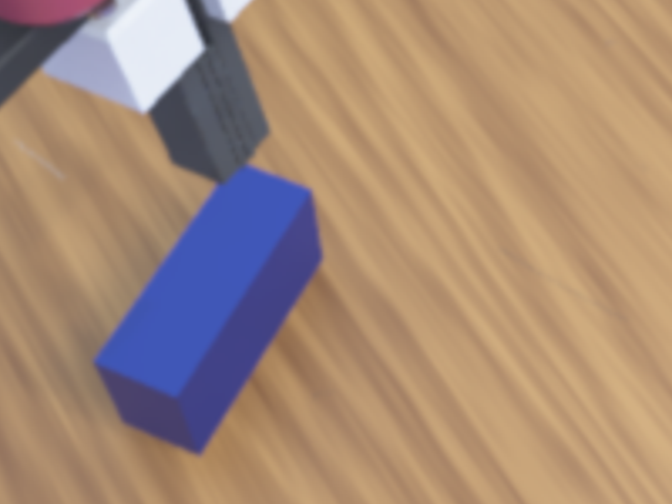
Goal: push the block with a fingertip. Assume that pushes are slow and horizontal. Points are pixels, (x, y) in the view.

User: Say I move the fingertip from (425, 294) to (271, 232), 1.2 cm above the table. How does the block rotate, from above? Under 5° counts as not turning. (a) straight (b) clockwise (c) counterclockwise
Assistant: c
